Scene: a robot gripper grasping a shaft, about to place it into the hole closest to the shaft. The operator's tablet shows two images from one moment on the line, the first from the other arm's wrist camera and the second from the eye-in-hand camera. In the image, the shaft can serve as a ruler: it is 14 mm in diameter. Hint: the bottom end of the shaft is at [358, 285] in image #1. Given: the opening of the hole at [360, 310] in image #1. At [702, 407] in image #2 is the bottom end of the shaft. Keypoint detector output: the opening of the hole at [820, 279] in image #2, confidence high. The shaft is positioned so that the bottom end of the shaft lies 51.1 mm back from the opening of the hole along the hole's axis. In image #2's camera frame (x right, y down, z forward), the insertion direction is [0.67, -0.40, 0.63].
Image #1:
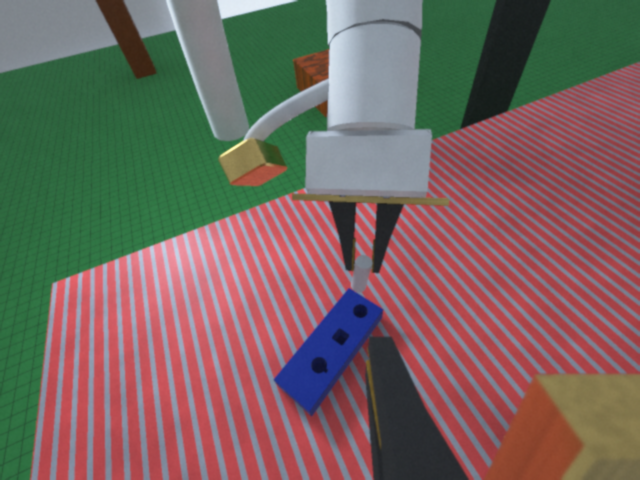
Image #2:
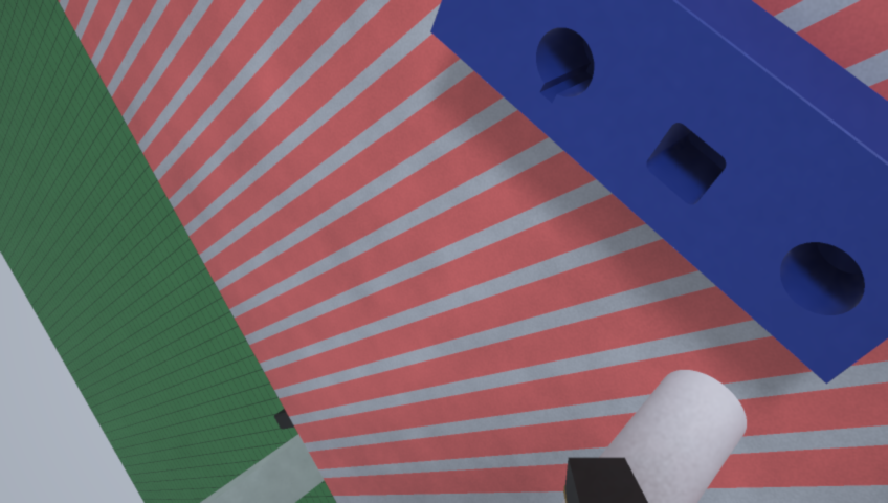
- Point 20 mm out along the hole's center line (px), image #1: [360, 301]
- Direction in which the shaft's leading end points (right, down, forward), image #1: [-0.02, 0.62, 0.78]
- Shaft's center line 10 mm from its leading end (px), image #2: [670, 448]
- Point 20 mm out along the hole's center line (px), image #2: [780, 326]
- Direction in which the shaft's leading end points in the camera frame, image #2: [0.65, -0.50, 0.57]
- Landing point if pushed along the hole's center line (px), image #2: [822, 269]
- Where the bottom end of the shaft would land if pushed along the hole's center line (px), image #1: [358, 310]
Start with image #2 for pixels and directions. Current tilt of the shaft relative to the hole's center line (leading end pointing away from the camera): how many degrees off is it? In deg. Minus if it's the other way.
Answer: -6
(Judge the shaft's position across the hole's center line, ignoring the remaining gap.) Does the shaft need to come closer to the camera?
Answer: No.
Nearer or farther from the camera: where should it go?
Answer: farther
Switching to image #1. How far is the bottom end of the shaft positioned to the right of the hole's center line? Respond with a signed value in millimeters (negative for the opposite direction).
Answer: -2
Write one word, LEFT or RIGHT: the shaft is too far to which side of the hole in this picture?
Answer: LEFT
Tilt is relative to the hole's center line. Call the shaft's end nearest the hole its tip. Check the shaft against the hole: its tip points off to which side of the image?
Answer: Left
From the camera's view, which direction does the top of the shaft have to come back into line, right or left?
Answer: Left
